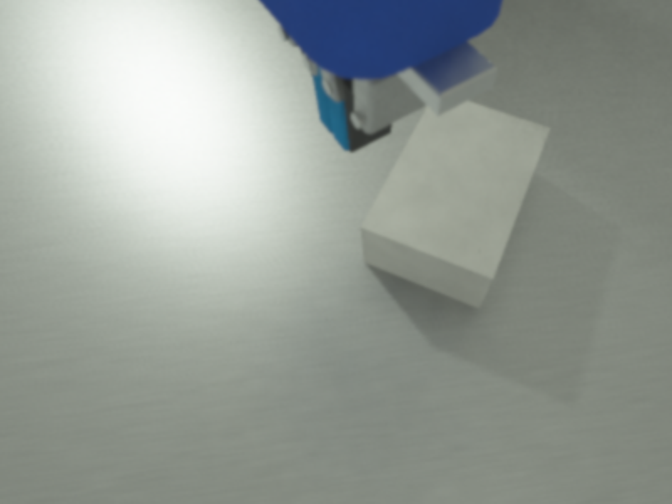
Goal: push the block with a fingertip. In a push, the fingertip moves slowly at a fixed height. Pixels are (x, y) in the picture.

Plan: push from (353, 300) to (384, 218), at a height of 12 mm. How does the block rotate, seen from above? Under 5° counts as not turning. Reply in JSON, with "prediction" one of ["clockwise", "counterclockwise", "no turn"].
{"prediction": "clockwise"}
